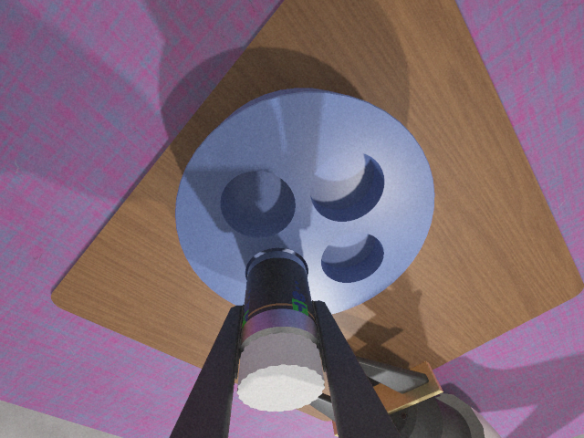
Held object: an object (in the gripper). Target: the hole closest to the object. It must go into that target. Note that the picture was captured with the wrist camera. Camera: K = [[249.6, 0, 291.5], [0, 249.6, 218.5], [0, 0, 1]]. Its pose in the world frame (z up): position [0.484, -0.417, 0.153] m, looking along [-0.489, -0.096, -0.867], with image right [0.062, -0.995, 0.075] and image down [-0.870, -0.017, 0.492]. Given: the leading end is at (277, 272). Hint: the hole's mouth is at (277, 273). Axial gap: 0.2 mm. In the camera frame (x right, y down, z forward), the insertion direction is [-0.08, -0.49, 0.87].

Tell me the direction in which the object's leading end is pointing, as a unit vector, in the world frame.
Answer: [0.00, 0.00, -1.00]

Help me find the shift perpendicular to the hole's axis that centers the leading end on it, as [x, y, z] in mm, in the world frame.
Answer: [-1.3, -0.1, 0.0]

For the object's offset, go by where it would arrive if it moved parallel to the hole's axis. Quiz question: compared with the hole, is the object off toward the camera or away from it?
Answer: Toward it

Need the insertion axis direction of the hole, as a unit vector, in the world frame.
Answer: [0.00, 0.00, -1.00]

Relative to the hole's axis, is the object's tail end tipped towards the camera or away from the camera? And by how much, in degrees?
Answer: 0°

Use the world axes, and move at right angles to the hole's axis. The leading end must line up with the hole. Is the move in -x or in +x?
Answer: -x

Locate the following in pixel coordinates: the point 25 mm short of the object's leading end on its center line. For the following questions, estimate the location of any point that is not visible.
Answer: (278, 306)

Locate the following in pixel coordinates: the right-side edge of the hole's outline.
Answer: (308, 272)

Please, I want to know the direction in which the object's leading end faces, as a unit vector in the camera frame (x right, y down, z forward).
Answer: [-0.08, -0.49, 0.87]

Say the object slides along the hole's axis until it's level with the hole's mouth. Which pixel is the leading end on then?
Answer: (277, 271)

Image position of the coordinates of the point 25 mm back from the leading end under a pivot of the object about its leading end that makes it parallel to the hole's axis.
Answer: (278, 306)
